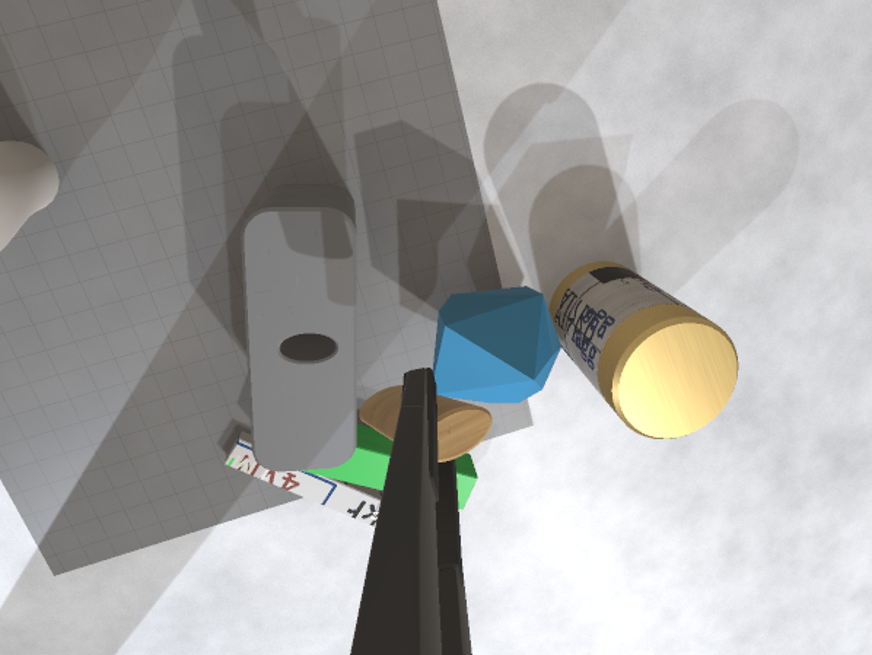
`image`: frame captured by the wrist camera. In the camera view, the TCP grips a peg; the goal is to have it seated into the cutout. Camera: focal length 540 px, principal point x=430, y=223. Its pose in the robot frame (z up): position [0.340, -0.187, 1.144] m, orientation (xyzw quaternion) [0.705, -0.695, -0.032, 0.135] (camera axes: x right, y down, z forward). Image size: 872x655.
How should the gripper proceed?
Tilt the peg's rear end 11 degrees to the left and 25 degrees away from the viewer, pivoting on its leading end. Roll it 16 degrees clockwise, as seen from its rear end. Shift the peg 31.1 mm to the left and 3.1 mm toward the viewer. Then slide it straight in.
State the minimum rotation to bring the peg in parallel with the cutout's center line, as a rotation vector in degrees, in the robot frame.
[-12, -25, 0]
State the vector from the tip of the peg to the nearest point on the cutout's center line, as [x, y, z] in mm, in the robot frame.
[3.8, 31.0, 0.0]
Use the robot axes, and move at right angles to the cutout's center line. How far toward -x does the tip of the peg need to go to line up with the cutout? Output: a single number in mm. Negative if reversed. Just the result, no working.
-3.8
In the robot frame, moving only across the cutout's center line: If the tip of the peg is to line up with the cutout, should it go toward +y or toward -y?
+y
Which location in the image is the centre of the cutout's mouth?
x=308, y=348
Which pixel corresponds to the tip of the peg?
x=387, y=404
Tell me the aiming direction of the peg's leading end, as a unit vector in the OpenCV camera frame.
[-0.33, 0.19, 0.92]
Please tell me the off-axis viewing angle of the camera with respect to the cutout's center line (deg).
27
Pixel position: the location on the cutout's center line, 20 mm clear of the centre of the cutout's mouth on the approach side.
x=304, y=372
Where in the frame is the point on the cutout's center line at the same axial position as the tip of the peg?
x=299, y=399
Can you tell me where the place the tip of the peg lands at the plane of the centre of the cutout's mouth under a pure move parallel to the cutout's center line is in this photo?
x=381, y=353
